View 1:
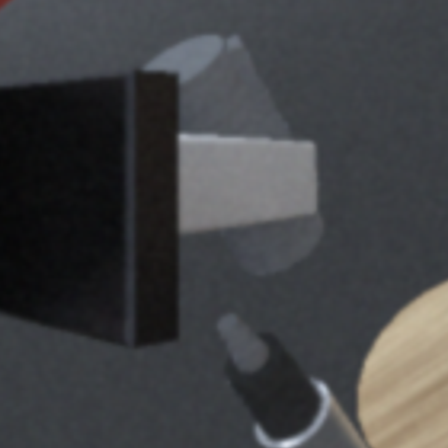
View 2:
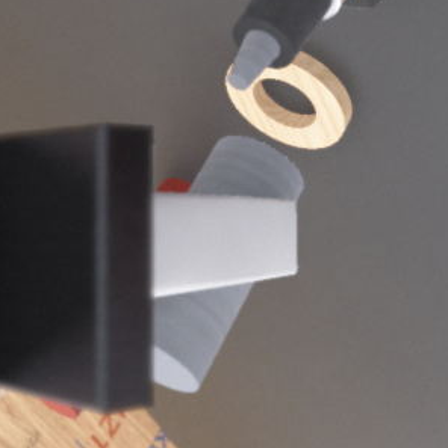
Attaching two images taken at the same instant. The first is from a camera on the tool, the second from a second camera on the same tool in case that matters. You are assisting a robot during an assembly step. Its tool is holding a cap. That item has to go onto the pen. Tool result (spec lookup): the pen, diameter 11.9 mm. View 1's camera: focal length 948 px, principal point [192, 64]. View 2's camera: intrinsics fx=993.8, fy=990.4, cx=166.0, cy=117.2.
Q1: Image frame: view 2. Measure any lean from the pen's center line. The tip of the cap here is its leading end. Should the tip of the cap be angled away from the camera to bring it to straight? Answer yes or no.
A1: yes
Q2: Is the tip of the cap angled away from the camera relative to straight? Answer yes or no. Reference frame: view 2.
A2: no
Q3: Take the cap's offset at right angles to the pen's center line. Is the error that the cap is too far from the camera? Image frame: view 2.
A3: Yes
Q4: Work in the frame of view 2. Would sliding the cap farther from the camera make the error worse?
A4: Yes
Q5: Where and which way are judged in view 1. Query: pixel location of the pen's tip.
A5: [227, 322]
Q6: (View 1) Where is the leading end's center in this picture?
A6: [281, 242]
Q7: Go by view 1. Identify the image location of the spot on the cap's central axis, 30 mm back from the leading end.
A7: [197, 97]
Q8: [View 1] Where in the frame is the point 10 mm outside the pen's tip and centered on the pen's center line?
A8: [196, 279]
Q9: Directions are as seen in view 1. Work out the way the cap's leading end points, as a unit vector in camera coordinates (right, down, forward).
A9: [0.46, 0.81, 0.36]
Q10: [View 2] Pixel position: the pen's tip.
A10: [237, 82]
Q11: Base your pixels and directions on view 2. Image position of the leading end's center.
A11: [259, 165]
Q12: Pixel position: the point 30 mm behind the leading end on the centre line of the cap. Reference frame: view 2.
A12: [171, 323]
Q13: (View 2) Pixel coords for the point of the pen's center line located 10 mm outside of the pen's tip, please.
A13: [206, 129]
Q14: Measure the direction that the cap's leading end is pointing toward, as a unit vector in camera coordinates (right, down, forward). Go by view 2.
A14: [0.47, -0.74, 0.48]
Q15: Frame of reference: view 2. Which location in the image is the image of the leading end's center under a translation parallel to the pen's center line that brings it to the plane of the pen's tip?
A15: [269, 150]
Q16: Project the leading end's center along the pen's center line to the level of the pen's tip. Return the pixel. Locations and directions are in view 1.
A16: [290, 257]
